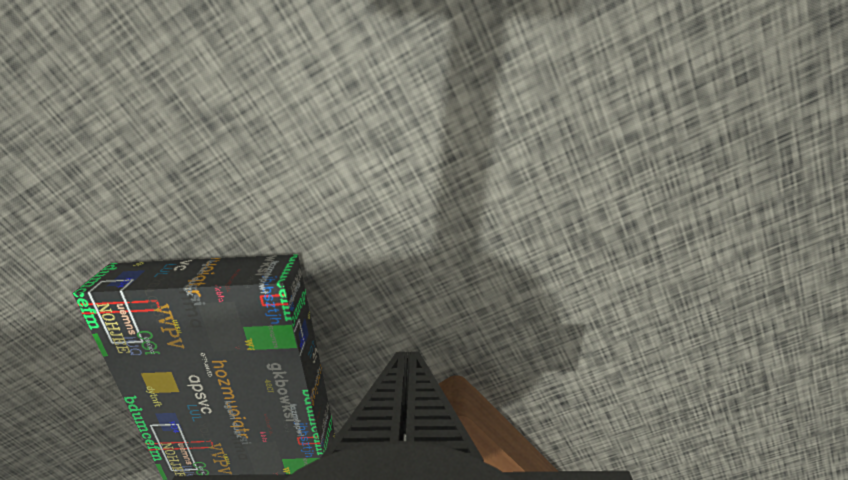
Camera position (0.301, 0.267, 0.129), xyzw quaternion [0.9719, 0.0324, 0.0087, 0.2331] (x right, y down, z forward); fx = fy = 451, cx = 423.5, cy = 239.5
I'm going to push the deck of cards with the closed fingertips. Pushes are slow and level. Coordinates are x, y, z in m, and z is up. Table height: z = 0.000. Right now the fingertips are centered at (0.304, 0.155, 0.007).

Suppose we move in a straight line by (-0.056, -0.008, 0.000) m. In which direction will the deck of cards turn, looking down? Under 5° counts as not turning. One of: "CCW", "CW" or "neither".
neither

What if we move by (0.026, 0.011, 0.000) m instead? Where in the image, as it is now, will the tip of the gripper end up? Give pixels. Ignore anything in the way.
(484, 345)

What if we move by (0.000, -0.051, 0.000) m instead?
(401, 462)

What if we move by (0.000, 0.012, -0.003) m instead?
(410, 333)
